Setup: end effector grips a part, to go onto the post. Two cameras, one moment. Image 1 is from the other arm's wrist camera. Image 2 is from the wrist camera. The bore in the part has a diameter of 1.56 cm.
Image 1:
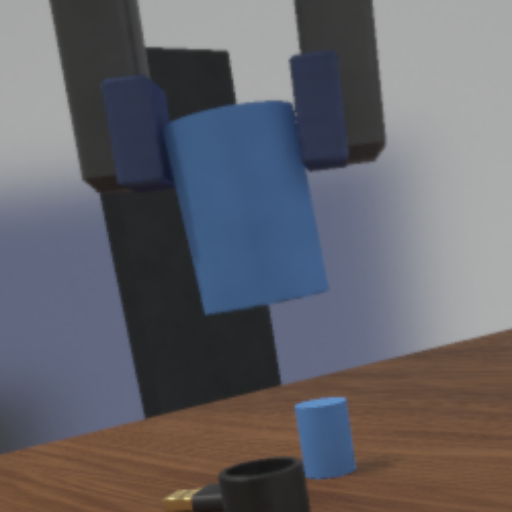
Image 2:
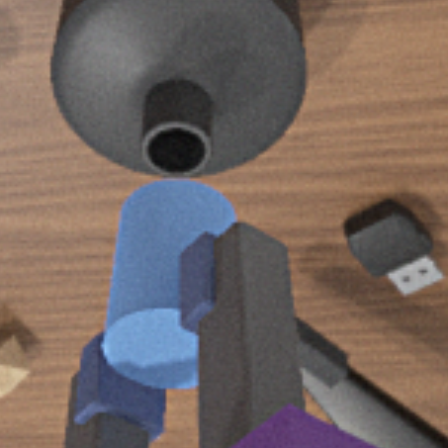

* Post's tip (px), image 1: (260, 467)
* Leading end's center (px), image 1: (267, 303)
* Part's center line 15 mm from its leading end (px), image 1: (246, 202)
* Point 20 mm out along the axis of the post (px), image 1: (238, 340)
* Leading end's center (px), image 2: (178, 220)
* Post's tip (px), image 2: (176, 151)
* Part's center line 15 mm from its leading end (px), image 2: (173, 289)
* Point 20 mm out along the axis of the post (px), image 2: (173, 224)
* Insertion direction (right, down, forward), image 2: [0.02, -0.66, 0.75]
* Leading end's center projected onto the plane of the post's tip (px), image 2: (180, 128)
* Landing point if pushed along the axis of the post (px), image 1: (292, 459)
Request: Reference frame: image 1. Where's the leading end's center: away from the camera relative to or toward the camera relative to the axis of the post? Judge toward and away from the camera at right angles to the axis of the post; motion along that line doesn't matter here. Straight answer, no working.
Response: Away
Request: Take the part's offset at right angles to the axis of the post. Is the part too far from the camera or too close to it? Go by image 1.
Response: Too far from the camera, by 2 mm.
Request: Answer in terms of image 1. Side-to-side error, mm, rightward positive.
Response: 5 mm
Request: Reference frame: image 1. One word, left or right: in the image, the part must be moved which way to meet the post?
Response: left
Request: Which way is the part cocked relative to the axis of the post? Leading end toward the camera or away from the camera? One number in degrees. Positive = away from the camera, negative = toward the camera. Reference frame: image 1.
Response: -1
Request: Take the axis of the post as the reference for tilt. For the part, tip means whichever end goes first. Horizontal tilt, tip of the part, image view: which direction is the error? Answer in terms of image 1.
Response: Right
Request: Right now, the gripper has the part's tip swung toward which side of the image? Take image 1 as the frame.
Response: Right
